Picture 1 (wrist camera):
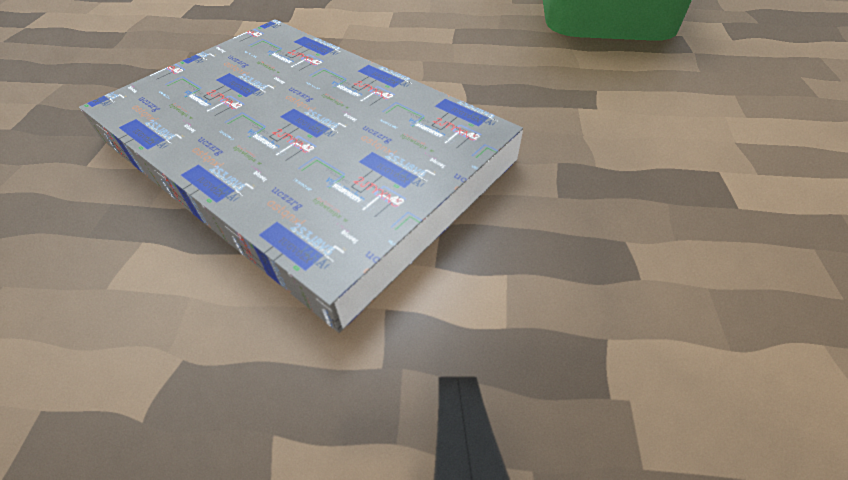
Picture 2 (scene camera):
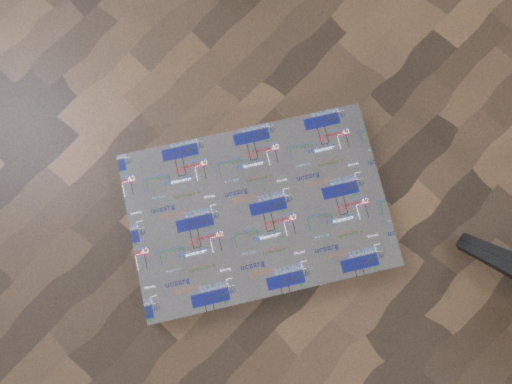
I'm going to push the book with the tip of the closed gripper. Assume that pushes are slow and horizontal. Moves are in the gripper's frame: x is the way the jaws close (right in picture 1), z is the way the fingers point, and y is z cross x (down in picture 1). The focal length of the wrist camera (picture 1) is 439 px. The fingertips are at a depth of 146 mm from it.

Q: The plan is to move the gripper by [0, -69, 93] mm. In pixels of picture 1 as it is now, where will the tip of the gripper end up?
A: [444, 156]

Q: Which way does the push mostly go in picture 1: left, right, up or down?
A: up

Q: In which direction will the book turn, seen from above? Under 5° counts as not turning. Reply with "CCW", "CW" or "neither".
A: CCW
